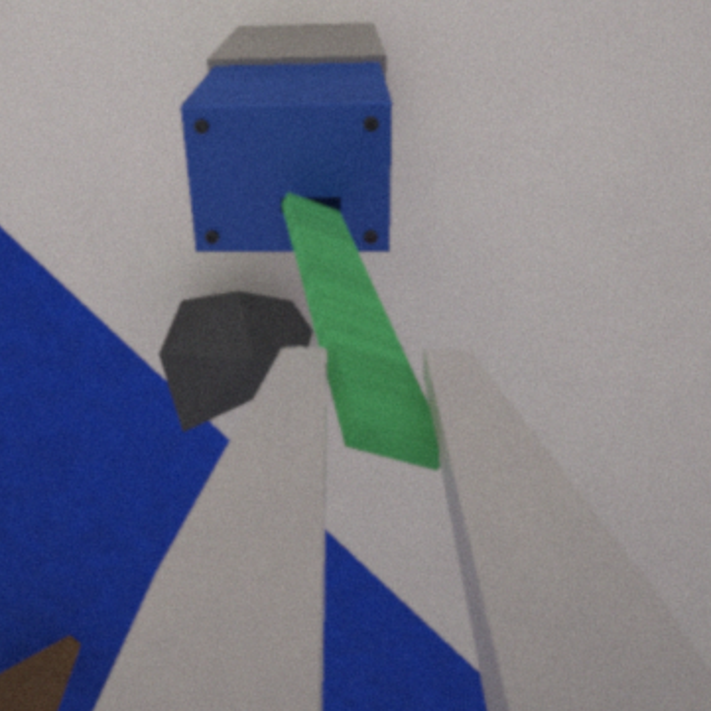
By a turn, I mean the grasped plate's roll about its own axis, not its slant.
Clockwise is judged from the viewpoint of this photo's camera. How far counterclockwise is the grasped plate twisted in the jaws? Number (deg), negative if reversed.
-28
